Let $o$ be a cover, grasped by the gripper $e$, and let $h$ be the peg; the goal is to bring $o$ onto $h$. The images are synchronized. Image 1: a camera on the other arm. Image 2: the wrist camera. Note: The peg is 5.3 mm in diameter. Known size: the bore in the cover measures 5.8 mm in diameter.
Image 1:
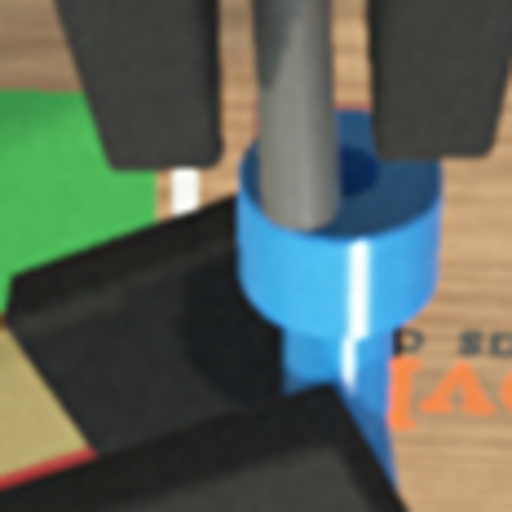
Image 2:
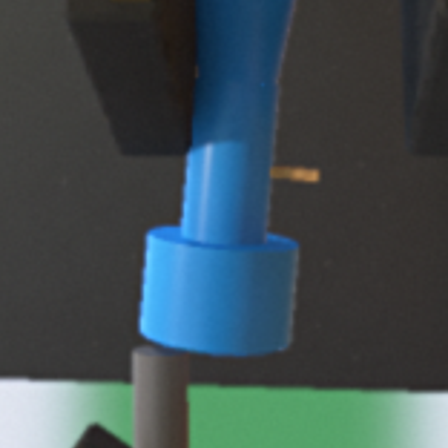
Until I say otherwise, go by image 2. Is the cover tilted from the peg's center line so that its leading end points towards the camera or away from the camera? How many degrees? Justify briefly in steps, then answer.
If it were straight, the cover would be seen about 79° from end-on
It's seen about 77° from end-on
Its rear end leans 79 - 77 = 2° towards the camera, so its leading end points away from the camera
Final answer: Away, 2°
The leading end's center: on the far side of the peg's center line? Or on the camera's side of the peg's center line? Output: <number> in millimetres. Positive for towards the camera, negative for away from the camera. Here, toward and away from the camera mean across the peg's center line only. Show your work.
Image 2: leading end at (215,337), peg at (161,350)
Image 1: leading end at (340,170), peg at (300,206)
Let g be the gap along the axis, d the offset away from image 2's camera, and s the offset to the right in image 2
s ≈ 5.3 mm
In image 2 it looks 1.2 mm out along the axis: 0.98 g + 0.19 d = 1.2
In image 1 it looks 2.9 mm across the axis (right is positive): 1.0 d + 0.09 s = 2.9
Solving: g = 0.8 mm, d = 2.4 mm
Final answer: -2.4
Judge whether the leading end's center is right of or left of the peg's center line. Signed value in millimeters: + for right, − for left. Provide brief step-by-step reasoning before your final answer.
Leading end at (215,337), peg at (161,350)
Gap along the axis ≈ 0.8 mm
Pushed straight on, it lands at (215,345)
Its miss has a component of 54.3 px right
Scale that way ≈ 10.33 px/mm
Offset = 54.3 / 10.33 = 5.3 mm
Final answer: 5.3
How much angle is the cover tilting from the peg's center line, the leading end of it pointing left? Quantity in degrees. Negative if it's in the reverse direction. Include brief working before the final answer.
Leading end at (215,337)
30 mm back along its center line: (241,31)
If it were straight, that would be at (215,31)
The difference has a component of 26.5 px right
At about 10.2 px/mm, that's 26.5 / 10.2 = 2.6 mm
Its rear end leans asin(2.6 / 30) = 5° that way, so its leading end points left
Final answer: 5
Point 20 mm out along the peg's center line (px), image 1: (310,416)
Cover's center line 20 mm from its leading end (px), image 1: (337,360)
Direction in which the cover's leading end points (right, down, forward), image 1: [-0.06, -0.78, -0.63]
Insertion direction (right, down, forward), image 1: [-0.09, -0.83, -0.55]
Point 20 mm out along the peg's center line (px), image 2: (161,141)
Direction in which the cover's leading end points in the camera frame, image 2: [-0.09, 1.00, 0.02]
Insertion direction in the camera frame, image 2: [0.00, 1.00, -0.02]
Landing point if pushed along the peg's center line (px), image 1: (340,162)
